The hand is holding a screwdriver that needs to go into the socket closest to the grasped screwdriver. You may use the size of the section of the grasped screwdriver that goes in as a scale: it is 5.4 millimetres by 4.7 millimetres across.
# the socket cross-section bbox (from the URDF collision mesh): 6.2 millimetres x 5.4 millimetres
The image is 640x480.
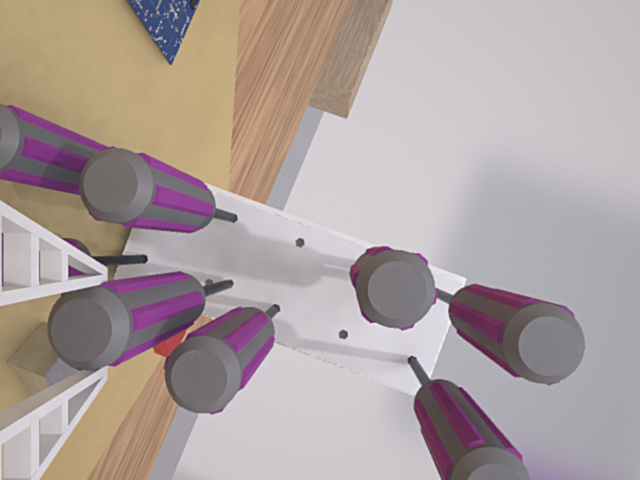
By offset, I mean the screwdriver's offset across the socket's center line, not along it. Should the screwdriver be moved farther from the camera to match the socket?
Yes
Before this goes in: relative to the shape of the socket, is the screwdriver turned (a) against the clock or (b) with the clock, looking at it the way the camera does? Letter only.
a
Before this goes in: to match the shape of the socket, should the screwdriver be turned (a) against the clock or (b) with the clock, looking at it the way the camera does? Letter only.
b
